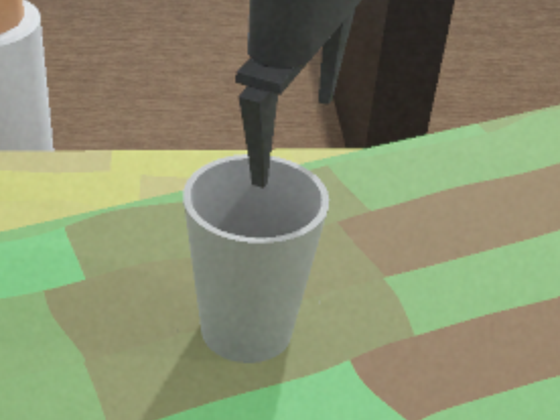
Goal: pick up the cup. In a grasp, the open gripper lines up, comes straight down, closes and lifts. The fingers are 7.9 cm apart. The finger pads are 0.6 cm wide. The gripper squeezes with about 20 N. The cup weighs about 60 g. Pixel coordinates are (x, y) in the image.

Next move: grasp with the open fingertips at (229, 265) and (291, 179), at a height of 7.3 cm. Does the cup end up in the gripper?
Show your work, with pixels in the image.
Way in: a finger hits the cup at (226, 234).
Answer: No.
